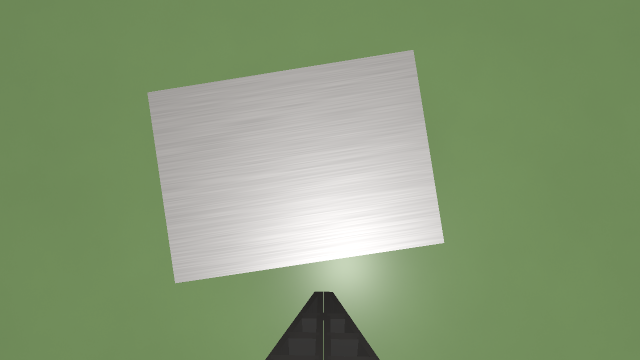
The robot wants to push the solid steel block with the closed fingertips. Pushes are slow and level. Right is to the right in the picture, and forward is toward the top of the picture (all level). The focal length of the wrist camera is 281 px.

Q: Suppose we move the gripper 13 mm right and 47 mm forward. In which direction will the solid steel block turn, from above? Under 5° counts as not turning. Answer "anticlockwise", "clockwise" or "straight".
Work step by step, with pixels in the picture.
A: The push goes from (323, 298) to (350, 201).
In the picture, it goes mostly up.
The center of mass is at (301, 170).
The push's line passes right of the center of mass.
Pushing up, right of the center of mass, turns it counterclockwise.
Answer: anticlockwise
